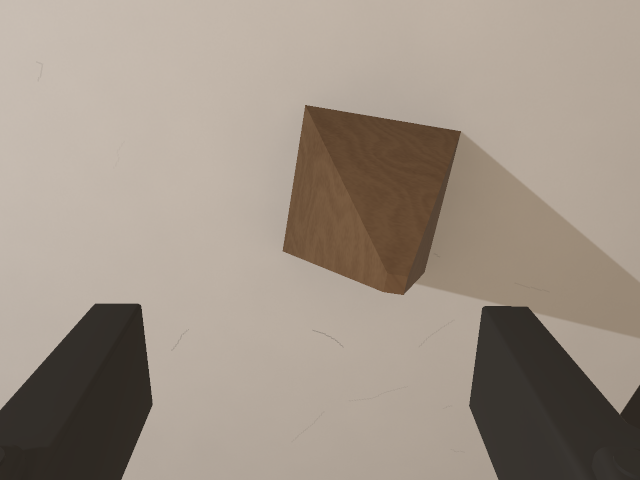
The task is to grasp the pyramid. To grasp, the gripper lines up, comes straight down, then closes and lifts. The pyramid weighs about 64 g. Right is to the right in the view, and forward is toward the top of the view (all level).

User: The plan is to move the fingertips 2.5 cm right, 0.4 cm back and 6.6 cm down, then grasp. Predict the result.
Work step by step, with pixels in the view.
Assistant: Open fingertips: [293, 247] and [500, 248]
Their height above the table: 5.6 cm
Way in: clear.
The fingers overlap it by 2.5 cm from their tips.
Width at the pads: 2.5 cm
Once gripped, the pads press on it about 20° from head-on.
Weight: about 64 g
Center of mass: [373, 211], 0.0 cm horizontally from the middle of where it's gripped
The pads can hold that.
Answer: It's held firmly, and lifts cleanly.
